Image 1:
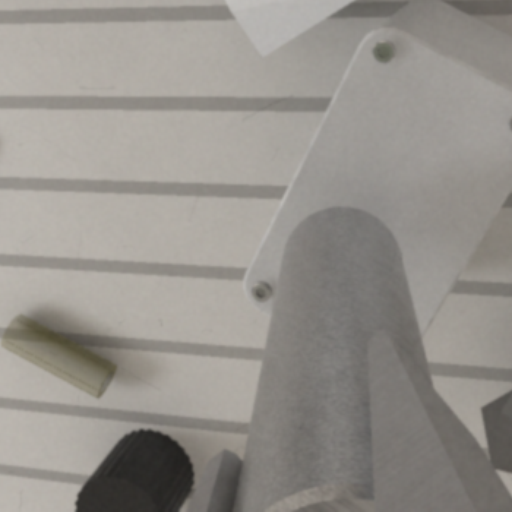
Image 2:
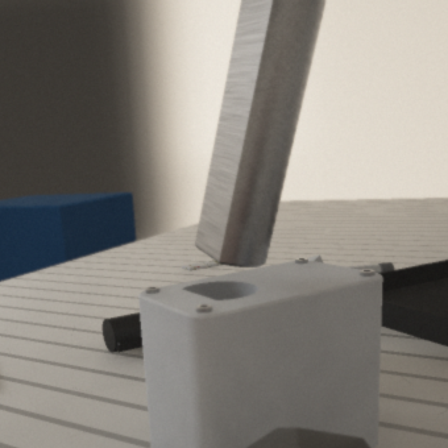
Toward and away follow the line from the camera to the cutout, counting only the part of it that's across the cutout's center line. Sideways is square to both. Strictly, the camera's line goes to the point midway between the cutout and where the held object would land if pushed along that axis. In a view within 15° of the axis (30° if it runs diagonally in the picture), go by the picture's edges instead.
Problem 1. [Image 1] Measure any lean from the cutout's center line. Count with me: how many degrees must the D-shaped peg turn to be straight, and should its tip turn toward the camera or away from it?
11 degrees, toward the camera.
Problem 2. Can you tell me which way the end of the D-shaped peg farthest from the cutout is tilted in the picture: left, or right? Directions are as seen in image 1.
Right
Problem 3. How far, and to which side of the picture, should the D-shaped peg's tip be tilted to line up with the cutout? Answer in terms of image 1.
9° to the right
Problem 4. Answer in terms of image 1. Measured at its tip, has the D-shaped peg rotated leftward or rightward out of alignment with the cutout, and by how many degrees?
Leftward, 9°
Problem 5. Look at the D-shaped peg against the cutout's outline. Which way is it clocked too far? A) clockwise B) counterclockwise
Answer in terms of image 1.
A
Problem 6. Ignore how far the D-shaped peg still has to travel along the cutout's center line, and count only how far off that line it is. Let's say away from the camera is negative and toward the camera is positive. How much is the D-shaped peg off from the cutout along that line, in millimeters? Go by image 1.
+4.1 mm
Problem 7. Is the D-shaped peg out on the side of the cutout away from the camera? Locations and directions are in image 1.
No
